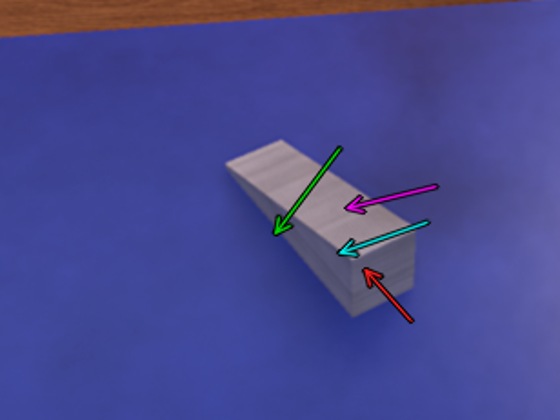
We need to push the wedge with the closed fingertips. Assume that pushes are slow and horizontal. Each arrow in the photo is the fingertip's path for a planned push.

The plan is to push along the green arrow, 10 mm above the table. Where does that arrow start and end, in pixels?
From [339, 148] to [276, 232]

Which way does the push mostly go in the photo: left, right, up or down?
down

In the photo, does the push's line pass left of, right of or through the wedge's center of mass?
Left of it

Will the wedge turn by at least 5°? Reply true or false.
true
